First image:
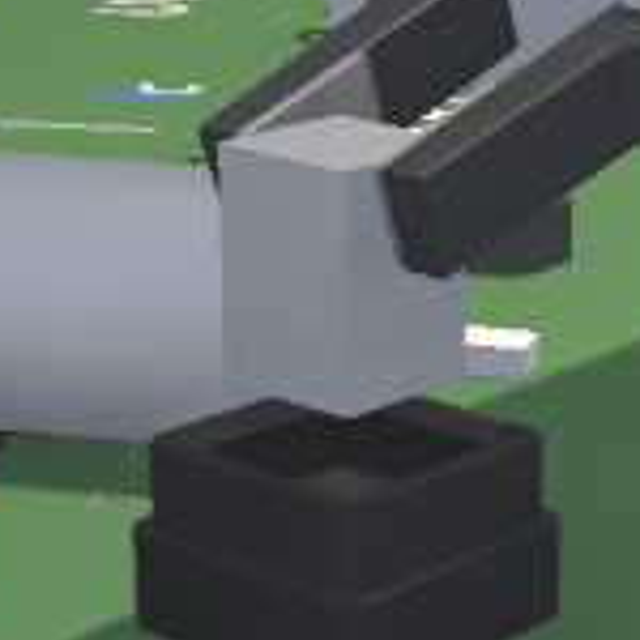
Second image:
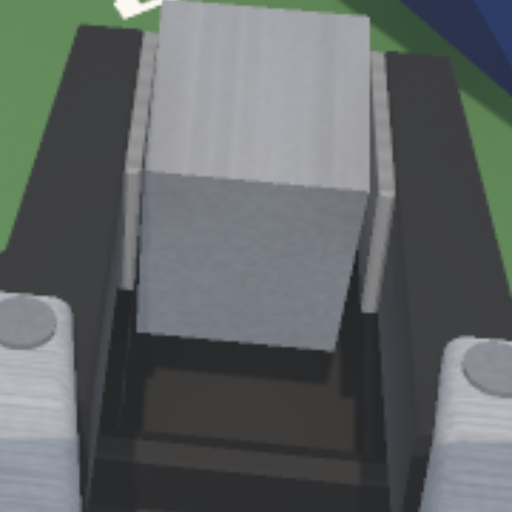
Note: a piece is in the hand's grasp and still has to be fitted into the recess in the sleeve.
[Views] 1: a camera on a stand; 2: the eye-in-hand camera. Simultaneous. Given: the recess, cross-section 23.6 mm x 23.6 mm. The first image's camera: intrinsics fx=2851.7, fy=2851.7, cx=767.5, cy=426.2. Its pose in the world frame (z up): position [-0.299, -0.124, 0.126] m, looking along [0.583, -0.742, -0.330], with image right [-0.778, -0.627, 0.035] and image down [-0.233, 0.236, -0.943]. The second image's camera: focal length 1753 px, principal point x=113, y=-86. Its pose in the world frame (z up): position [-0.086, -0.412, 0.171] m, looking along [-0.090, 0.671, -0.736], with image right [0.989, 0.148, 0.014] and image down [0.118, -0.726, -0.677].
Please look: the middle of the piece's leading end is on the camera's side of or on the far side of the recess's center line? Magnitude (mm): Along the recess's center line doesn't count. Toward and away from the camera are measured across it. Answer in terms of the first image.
Camera's side, 2.8 mm
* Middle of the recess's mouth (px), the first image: x=347, y=435
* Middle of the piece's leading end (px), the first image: x=345, y=380
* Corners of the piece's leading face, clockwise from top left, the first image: x=224, y=381, x=343, y=344, x=464, y=378, x=347, y=418
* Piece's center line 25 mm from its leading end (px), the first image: x=342, y=151
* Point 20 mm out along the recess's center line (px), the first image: x=345, y=257
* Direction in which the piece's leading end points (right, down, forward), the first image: [-0.04, 0.94, 0.33]
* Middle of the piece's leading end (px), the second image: x=240, y=256
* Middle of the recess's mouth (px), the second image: x=252, y=317
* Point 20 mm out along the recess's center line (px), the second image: x=269, y=201
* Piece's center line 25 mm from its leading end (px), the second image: x=260, y=97
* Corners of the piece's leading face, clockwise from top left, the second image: x=153, y=168, x=336, y=184, x=334, y=351, x=136, y=332
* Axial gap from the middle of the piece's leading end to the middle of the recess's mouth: 7.2 mm
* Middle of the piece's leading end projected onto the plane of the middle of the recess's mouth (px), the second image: x=235, y=295
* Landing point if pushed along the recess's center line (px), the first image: x=346, y=443
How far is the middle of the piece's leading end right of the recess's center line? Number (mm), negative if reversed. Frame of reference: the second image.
-2.0
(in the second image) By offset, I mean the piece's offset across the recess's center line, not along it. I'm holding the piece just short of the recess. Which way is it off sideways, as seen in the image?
Left.
